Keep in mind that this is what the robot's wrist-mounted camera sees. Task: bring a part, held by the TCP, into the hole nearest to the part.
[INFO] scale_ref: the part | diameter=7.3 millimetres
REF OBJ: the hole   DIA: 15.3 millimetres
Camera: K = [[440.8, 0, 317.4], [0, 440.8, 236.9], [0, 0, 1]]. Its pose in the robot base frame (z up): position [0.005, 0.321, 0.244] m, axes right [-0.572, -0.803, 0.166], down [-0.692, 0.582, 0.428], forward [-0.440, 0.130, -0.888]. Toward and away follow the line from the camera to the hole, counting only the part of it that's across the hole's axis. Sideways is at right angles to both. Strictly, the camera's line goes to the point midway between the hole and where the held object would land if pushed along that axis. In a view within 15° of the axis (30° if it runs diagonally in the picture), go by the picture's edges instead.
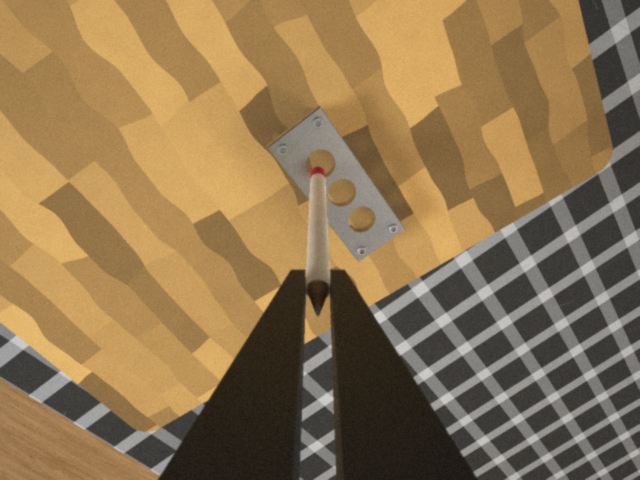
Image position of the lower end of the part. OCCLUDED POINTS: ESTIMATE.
(317, 172)

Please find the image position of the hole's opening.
(320, 164)

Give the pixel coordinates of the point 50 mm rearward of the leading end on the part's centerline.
(317, 211)

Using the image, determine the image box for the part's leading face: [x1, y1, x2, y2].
[312, 167, 323, 177]

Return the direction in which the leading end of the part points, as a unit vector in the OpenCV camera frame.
[0.00, -0.44, 0.90]

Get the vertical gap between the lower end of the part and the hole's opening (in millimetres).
0.6 mm

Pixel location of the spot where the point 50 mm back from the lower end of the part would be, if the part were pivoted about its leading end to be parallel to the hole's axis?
(338, 209)

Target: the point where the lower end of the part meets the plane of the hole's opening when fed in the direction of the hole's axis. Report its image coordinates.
(317, 172)

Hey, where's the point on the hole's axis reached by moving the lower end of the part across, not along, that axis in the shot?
(320, 164)

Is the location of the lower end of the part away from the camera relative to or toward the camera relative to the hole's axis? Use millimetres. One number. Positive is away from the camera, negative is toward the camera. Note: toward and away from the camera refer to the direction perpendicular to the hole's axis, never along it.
+3.0

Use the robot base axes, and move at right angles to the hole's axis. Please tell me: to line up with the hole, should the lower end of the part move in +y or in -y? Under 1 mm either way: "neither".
-y

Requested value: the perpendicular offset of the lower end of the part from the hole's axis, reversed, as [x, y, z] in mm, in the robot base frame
[2.7, -3.8, 0.0]

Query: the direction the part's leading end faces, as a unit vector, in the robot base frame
[-0.09, -0.14, -0.99]

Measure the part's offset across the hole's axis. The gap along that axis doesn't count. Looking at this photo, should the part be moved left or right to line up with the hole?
It should be moved right.

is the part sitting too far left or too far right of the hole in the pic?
too far left

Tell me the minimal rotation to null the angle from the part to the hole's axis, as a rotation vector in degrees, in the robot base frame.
[8, -5, 0]

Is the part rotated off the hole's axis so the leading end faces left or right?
right

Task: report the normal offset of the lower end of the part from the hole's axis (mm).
4.6 mm
